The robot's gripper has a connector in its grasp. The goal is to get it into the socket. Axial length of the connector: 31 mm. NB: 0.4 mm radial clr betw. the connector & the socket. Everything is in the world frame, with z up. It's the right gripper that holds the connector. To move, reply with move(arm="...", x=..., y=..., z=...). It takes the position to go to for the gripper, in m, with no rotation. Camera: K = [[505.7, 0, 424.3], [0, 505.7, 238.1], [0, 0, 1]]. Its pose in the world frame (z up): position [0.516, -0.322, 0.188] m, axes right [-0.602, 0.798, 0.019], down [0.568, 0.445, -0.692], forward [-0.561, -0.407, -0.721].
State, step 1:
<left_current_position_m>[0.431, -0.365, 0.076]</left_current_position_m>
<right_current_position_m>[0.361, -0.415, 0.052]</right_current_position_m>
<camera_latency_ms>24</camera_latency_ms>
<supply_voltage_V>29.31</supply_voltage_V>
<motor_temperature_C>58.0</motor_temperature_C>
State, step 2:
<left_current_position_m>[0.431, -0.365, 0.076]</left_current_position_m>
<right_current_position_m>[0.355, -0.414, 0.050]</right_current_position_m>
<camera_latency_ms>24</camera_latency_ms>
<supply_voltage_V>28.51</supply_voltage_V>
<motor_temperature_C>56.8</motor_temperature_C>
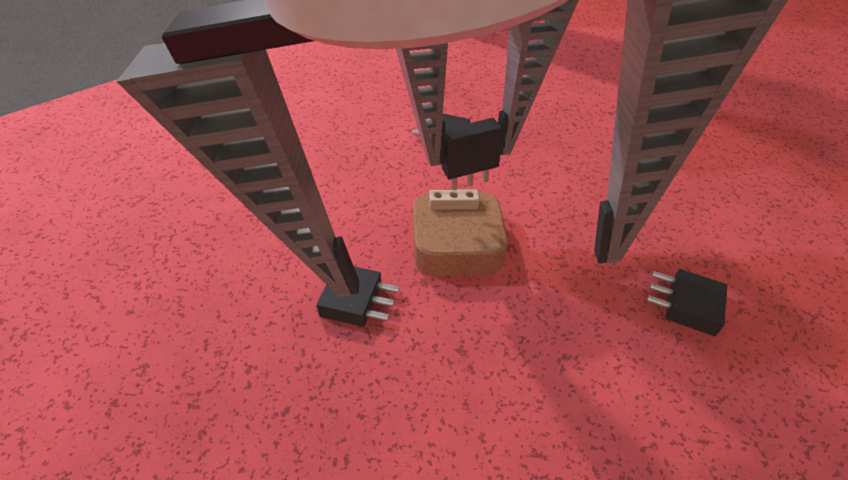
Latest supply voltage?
28.51 V
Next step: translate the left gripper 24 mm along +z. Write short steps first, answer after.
Now at [0.431, -0.365, 0.076]
Move by [0.000, 0.000, 0.024]
x: 0.431 + 0.000 = 0.431
y: -0.365 + 0.000 = -0.365
z: 0.076 + 0.024 = 0.100
Final answer: move(arm="left", x=0.431, y=-0.365, z=0.100)
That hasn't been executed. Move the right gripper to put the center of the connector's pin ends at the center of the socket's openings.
move(arm="right", x=0.355, y=-0.422, z=0.039)
